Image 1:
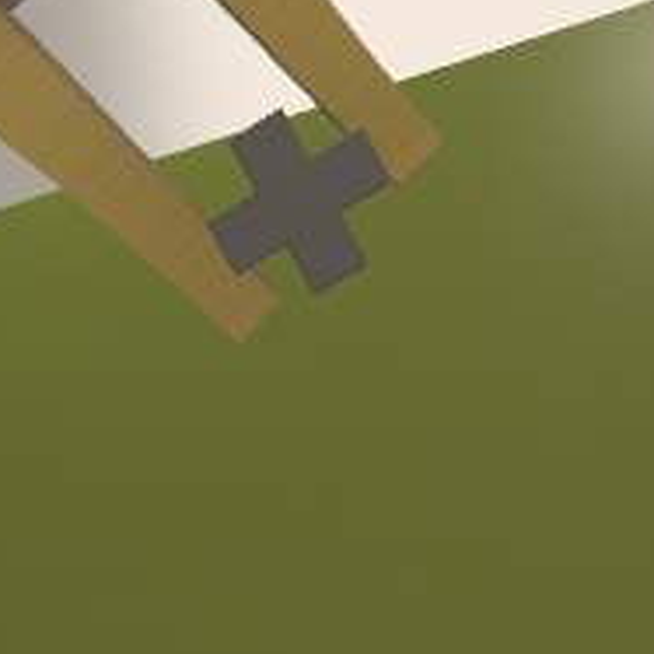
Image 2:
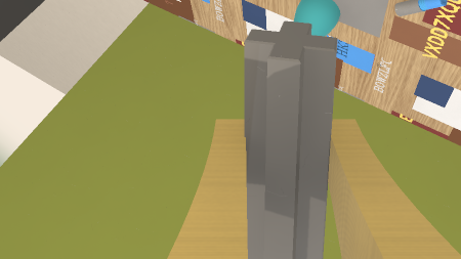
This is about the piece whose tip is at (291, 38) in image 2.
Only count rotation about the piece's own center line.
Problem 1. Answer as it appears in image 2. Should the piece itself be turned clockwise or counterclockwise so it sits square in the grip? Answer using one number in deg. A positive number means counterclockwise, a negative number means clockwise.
14
